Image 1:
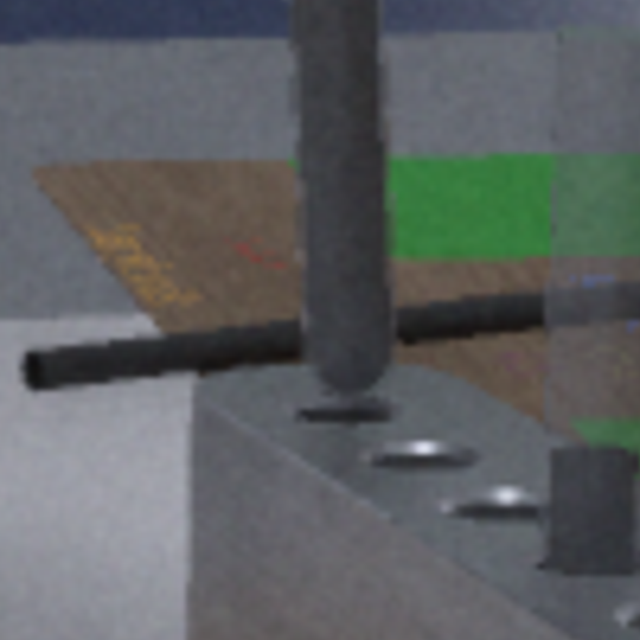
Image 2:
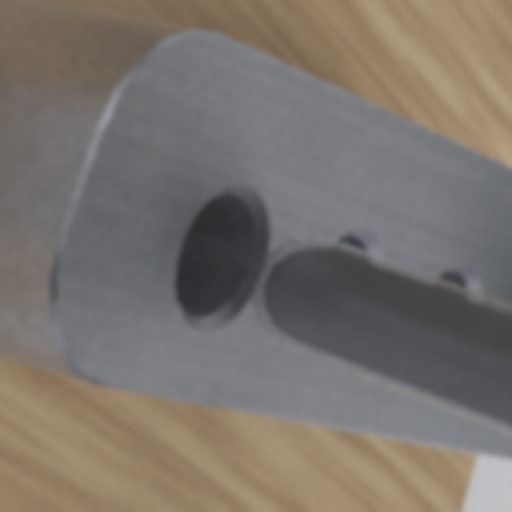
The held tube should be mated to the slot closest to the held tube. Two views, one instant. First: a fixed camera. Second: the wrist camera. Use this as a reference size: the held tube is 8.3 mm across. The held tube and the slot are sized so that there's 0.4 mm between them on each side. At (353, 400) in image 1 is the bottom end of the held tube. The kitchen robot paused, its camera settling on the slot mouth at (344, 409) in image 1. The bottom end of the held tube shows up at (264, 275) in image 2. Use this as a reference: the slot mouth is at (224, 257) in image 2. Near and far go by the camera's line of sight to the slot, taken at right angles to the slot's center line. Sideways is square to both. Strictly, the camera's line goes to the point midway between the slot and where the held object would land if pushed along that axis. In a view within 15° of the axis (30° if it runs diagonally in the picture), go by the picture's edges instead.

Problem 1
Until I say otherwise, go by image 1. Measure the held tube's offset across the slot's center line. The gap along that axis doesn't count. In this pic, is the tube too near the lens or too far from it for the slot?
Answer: Too near
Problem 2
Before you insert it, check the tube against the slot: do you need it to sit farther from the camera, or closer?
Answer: Farther
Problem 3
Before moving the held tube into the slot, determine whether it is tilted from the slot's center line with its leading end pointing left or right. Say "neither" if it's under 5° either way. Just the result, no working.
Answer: neither
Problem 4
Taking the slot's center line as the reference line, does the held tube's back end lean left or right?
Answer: left
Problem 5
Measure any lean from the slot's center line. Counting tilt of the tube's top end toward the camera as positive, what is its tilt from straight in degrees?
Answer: 6°
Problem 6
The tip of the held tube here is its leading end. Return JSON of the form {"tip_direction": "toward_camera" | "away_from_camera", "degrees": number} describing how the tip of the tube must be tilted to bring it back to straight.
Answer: {"tip_direction": "toward_camera", "degrees": 6}
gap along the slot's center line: 2 mm
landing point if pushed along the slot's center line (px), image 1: (353, 418)
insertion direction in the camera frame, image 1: [-0.05, 0.98, 0.19]
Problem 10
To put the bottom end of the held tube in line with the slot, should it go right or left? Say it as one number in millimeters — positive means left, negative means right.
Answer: 1
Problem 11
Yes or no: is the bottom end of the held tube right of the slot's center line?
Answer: yes
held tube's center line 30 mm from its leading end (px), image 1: (338, 72)
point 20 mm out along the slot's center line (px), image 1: (349, 188)
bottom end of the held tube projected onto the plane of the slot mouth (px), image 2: (246, 271)
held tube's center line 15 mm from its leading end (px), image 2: (432, 339)
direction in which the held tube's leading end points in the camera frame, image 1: [0.01, 0.95, 0.30]
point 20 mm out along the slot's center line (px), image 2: (452, 313)
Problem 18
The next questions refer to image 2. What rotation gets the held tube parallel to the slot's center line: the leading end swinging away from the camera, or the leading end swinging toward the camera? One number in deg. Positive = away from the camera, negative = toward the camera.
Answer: 4
